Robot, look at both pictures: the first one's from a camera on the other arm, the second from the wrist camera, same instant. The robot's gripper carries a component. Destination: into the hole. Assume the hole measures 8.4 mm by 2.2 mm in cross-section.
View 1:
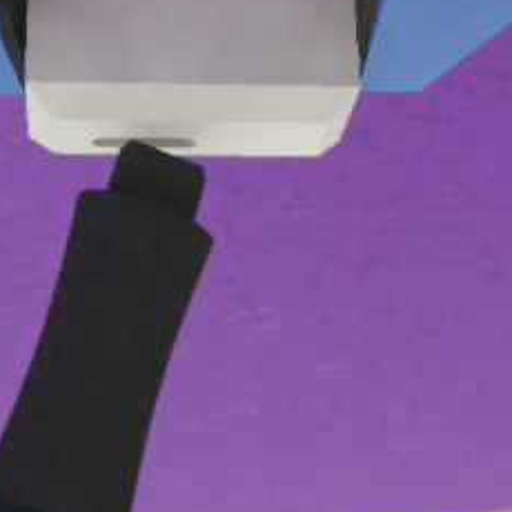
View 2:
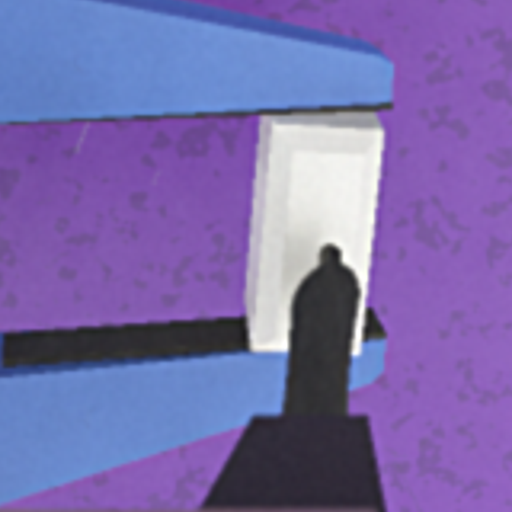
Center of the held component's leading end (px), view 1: [166, 155]
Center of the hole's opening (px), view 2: [326, 280]
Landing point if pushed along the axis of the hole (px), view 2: [327, 265]
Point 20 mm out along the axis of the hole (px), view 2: [349, 361]
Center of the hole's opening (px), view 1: [144, 142]
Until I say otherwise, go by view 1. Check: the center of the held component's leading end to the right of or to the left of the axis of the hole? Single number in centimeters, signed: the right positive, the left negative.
0.17
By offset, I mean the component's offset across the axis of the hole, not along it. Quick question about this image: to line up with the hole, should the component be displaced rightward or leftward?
It should be displaced leftward.
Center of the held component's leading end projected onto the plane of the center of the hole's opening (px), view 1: [166, 142]
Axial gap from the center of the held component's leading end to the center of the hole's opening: 0.11 cm
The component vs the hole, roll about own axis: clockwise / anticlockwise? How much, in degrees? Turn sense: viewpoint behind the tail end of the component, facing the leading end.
Clockwise, 12°
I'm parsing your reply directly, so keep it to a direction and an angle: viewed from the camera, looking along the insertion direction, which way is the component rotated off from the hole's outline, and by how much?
clockwise 12°
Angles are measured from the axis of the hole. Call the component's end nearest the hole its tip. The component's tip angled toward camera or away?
away
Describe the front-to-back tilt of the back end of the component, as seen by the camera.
Leaning toward the camera
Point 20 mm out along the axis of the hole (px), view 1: [144, 393]
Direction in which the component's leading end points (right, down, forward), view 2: [0.00, -0.51, 0.86]
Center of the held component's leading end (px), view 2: [328, 268]
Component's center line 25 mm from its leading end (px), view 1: [72, 449]
